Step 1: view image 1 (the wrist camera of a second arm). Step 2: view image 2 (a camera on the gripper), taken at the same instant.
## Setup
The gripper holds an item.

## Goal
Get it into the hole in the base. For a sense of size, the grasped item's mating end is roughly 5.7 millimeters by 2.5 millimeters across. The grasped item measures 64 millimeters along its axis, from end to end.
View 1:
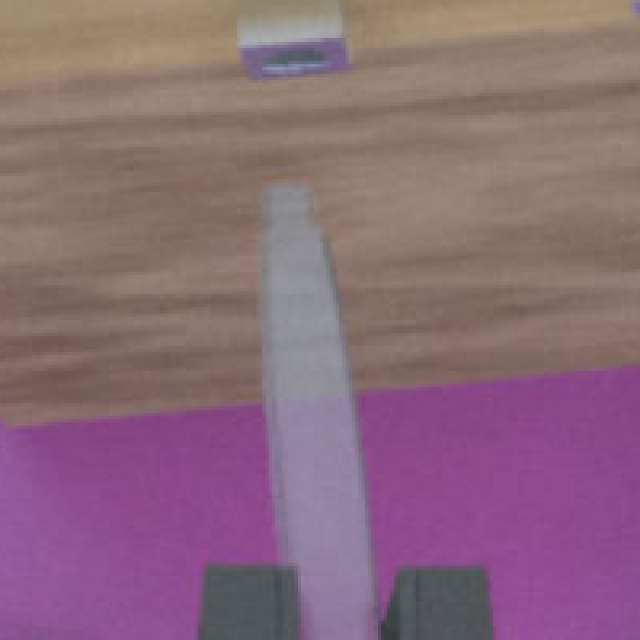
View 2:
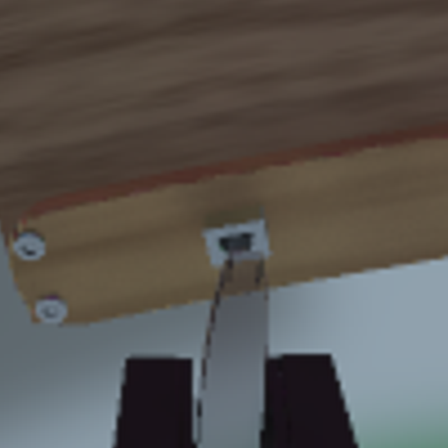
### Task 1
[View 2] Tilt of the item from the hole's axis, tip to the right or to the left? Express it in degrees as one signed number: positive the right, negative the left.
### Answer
3
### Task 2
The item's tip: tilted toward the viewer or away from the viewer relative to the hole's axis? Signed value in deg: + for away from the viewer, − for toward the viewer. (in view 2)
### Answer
3
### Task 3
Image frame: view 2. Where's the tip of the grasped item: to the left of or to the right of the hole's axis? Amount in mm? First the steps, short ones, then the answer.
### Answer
Tip at (245, 256), hole at (237, 243)
Gap along the axis ≈ 12.2 mm
Pushed straight in, it lands at (245, 221)
Its miss has a component of 7.9 px to the right
Scale that way ≈ 5.88 px/mm
Offset = 7.9 / 5.88 = 1.3 mm
Final answer: Right, 1.3 mm
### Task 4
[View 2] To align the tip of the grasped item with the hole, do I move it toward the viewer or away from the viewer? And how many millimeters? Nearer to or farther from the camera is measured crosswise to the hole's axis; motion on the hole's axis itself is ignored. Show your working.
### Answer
View 2: tip at (245, 256), hole at (237, 243)
View 1: tip at (287, 190), hole at (296, 59)
Let g be the gap along the axis, d the offset away from view 2's camera, and s the offset to the right in view 2
s ≈ 1.3 mm
In view 2 it looks 2.0 mm out along the axis: 0.48 g + 0.88 d - 0.01 s = 2.0
In view 1 it looks 12.8 mm out along the axis: 0.88 g - 0.48 d - 0.03 s = 12.8
Solving: g = 12.2 mm, d = -4.4 mm
Final answer: Away, 4.4 mm
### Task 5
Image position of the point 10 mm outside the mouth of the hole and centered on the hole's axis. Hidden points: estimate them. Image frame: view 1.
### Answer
(301, 150)
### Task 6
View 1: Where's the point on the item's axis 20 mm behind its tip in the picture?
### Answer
(308, 379)
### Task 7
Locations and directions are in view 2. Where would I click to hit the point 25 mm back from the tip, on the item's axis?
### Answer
(238, 335)
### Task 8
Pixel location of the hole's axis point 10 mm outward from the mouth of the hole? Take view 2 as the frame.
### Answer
(237, 273)
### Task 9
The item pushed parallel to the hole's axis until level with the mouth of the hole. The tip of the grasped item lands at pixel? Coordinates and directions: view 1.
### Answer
(281, 80)
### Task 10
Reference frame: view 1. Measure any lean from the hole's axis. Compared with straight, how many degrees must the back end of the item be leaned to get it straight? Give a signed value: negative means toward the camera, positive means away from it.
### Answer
-3°
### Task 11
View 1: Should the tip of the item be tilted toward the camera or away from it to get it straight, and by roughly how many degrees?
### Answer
Away from the camera, 3°
